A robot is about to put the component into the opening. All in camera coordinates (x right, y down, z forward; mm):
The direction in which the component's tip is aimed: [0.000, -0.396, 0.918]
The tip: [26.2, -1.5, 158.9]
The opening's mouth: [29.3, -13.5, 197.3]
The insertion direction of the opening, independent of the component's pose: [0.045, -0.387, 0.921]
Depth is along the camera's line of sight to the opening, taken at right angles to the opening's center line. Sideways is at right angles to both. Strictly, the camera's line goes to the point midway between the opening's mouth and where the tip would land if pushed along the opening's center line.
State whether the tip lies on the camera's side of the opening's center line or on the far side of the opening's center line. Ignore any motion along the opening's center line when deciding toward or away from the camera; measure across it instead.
camera's side

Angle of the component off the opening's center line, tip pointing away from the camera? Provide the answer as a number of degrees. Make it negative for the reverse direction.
-1

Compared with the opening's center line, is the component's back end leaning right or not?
yes
